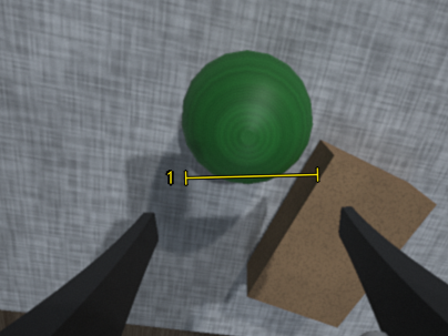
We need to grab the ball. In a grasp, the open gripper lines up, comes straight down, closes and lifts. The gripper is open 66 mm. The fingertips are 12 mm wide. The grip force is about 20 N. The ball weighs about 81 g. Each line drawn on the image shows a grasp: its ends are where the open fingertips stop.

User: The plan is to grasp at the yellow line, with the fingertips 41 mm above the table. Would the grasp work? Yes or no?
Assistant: No
